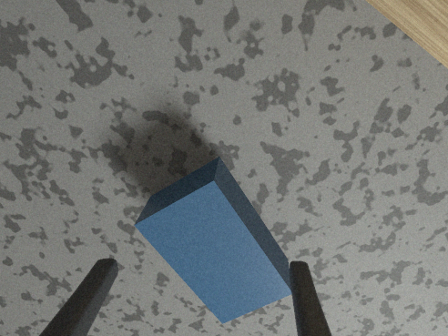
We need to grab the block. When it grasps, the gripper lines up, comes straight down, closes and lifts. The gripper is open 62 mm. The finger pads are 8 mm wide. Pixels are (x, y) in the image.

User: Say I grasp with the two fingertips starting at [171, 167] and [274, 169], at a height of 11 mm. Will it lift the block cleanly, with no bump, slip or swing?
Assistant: No
